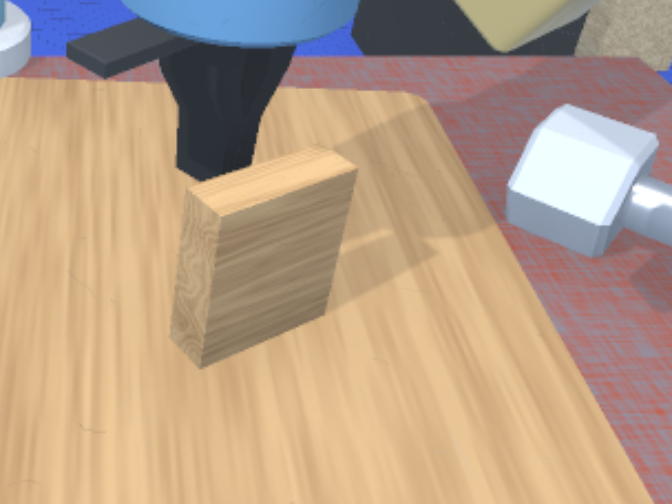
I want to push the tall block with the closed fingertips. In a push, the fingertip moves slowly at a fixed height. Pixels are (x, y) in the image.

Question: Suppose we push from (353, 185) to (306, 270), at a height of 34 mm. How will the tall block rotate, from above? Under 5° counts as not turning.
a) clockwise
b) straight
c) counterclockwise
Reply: a
